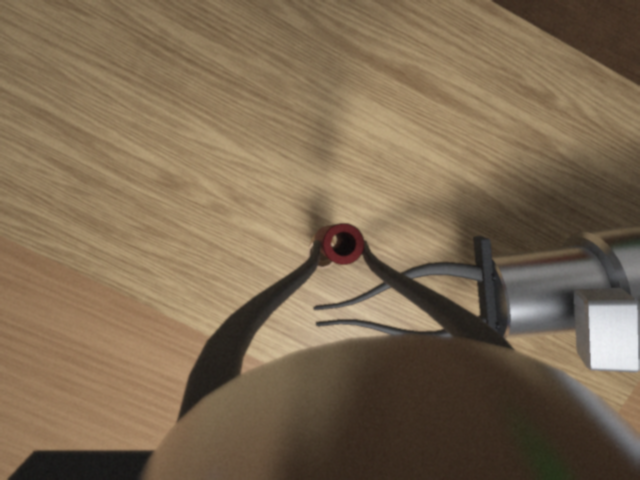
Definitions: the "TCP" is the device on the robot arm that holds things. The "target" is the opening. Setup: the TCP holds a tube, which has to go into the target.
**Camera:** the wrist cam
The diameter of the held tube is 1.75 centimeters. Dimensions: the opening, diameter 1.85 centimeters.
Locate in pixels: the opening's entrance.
(322, 254)
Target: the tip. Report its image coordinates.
(328, 239)
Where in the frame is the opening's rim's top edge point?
(322, 241)
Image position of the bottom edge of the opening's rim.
(322, 266)
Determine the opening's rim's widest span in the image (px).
26 px
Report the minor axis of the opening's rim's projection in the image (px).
25 px
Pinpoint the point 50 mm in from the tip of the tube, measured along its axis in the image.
(337, 242)
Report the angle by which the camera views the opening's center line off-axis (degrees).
9 degrees
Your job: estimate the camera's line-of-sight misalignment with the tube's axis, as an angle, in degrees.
5 degrees
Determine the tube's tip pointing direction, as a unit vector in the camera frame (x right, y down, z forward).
[-0.07, -0.03, 1.00]
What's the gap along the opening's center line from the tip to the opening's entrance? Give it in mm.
Hard to tell from nearly end-on: roughly 12 to 38 mm. A side view would settle it.
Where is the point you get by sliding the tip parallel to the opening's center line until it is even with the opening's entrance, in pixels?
(327, 235)
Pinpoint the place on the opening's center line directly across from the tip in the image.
(321, 261)
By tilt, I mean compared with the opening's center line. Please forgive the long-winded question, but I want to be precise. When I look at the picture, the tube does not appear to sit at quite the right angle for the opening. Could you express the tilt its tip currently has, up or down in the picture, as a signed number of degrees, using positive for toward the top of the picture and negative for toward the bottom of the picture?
-5°
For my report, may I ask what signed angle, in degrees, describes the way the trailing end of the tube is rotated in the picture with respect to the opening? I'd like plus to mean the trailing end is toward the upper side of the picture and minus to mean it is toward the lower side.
+5°
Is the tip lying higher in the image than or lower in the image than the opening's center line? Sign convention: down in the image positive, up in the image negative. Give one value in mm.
-13.8
